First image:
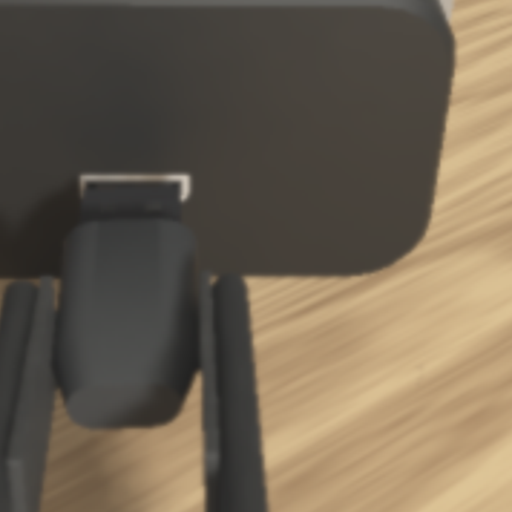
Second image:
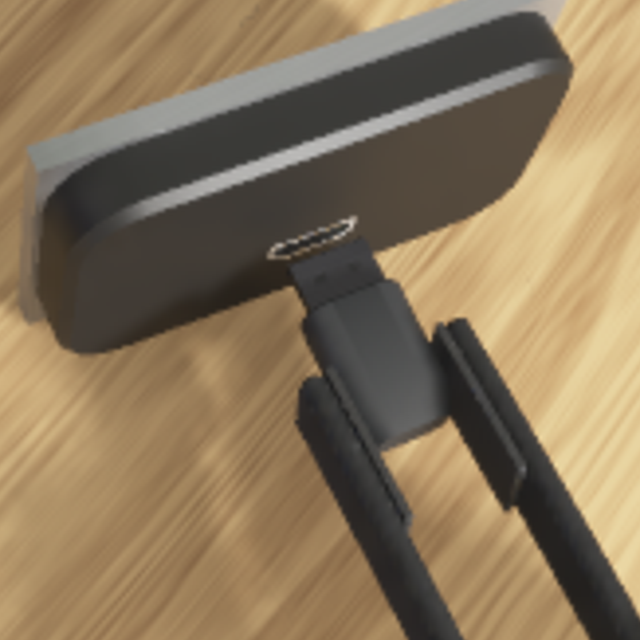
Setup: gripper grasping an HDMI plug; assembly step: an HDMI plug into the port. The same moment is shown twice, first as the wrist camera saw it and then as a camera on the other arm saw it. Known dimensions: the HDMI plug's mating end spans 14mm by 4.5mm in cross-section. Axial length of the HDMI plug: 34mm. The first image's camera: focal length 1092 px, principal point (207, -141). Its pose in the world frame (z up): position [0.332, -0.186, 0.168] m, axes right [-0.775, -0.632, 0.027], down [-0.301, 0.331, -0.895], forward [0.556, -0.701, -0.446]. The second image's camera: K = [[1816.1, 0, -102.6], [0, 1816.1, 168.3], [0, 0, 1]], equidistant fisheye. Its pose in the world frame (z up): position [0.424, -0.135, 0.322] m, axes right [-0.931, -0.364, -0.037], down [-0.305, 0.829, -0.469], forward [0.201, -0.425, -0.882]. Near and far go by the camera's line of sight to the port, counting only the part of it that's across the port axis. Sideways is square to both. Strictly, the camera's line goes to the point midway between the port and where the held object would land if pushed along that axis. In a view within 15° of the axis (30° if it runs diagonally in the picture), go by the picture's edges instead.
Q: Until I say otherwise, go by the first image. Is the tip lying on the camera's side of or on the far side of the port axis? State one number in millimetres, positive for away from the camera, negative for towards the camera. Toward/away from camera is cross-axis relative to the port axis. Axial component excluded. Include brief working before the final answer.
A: The first image: tip at (132, 197), port at (134, 192)
The second image: tip at (324, 255), port at (310, 240)
Let g be the gap along the axis, d the offset away from the first image's camera, and s the offset to the right in the first image
s ≈ -0.2 mm
In the first image it looks 0.8 mm out along the axis: 0.69 g + 0.73 d = 0.8
In the second image it looks 3.2 mm out along the axis: 0.94 g + 0.31 d + 0.12 s = 3.2
Solving: g = 4.5 mm, d = -3.1 mm
So: -3.1
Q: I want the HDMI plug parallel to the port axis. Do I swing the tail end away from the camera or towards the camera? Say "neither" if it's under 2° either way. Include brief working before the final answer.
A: Tip at (132, 197)
30 mm back along its center line: (125, 379)
If it were straight, that would be at (125, 379)
The difference has a component of 0.0 px towards the camera
At about 5.71 px/mm, that's 0.0 / 5.71 = 0.0 mm
Its tail end leans asin(0.0 / 30) = 0° that way
So: neither
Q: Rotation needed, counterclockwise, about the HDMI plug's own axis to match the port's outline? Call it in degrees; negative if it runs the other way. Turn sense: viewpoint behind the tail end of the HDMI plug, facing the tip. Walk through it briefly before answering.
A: Across its tip, its midline runs from (83, 199) to (181, 196)
Matched to the port, that would run from (83, 197) to (181, 197)
So it's rolled about 2° counterclockwise
So: -2
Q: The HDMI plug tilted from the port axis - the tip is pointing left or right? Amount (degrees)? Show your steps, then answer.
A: Tip at (132, 197)
30 mm back along its center line: (125, 379)
If it were straight, that would be at (125, 379)
The difference has a component of 0.0 px right
At about 8.39 px/mm, that's 0.0 / 8.39 = 0.0 mm
Its tail end leans asin(0.0 / 30) = 0° that way
So: 0°
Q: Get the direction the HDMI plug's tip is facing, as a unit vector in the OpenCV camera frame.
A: [-0.03, -0.45, 0.89]
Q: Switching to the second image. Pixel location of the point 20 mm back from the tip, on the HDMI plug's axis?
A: (376, 360)
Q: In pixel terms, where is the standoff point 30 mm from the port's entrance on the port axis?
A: (388, 397)
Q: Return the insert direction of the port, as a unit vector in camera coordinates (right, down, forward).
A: [-0.34, -0.82, 0.45]
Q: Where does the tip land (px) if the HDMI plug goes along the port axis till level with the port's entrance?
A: (313, 232)
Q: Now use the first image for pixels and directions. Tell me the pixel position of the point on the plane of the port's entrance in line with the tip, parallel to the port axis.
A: (133, 175)
